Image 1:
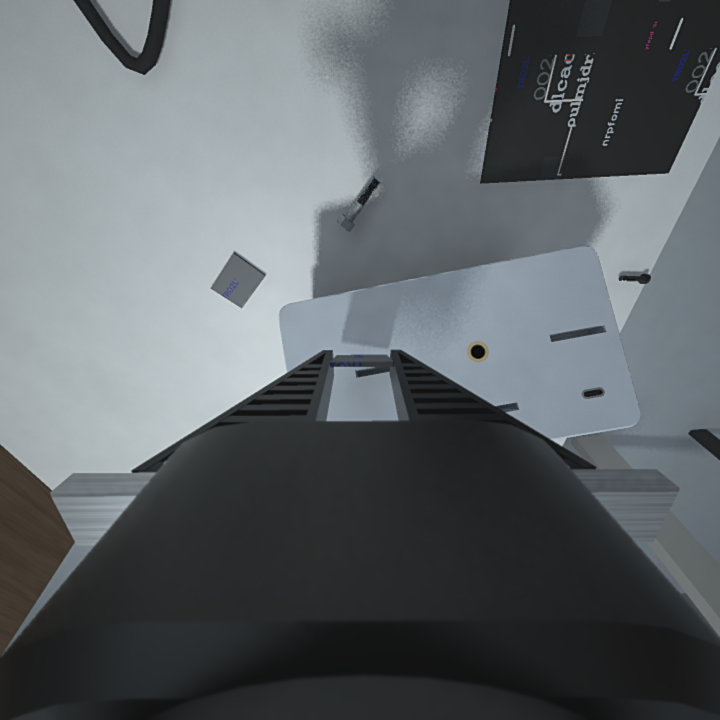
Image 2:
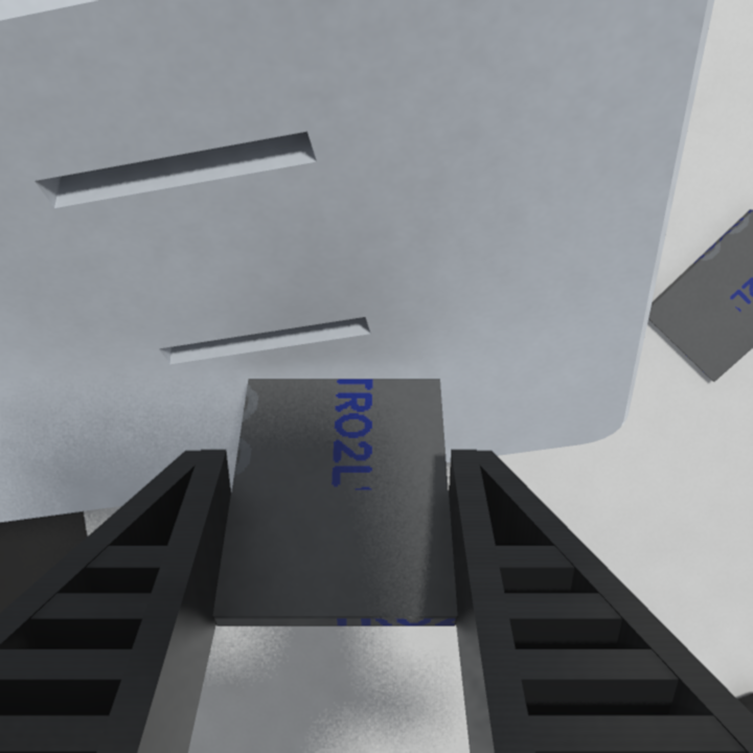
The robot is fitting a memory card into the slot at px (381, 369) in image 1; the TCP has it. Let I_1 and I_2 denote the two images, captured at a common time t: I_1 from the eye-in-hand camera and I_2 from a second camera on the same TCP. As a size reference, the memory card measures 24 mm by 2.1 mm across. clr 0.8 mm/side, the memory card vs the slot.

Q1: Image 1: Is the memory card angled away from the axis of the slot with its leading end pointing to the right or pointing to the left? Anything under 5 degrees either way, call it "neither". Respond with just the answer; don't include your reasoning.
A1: neither

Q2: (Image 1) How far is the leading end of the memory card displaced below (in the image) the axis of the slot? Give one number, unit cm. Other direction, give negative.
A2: -0.6

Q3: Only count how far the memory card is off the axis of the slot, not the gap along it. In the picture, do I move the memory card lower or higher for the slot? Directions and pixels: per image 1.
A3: Move it lower in the picture.

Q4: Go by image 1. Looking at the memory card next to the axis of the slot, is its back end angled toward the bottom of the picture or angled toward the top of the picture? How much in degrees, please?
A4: Down, 11.0 degrees

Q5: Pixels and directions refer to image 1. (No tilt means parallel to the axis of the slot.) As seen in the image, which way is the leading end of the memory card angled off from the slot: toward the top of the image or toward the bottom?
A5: top

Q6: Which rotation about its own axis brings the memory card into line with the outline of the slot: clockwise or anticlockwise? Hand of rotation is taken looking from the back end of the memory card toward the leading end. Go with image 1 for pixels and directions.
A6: Anticlockwise

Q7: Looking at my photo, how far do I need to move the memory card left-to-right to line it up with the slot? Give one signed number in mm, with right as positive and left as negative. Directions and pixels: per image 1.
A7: +9 mm

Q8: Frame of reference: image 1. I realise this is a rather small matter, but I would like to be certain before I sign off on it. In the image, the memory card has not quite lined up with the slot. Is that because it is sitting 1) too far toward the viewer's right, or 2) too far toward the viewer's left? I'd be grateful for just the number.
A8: 2
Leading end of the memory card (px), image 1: [361, 356]
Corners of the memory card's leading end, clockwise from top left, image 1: [336, 354], [386, 354], [386, 358], [336, 359]
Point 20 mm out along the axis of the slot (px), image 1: [381, 366]
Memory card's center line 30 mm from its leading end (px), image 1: [361, 363]
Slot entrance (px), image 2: [264, 341]
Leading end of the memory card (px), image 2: [344, 383]
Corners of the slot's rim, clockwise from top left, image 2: [158, 348], [365, 316], [370, 333], [170, 364]
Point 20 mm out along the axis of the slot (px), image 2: [263, 494]
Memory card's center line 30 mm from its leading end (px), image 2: [336, 603]
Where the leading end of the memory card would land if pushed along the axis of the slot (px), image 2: [343, 364]
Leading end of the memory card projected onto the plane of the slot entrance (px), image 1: [362, 357]

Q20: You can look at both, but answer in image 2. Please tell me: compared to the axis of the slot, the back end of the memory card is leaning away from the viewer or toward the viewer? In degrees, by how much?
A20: Toward, 10.8 degrees

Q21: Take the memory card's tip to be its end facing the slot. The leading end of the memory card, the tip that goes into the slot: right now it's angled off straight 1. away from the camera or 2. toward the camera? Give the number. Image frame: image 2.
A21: 1
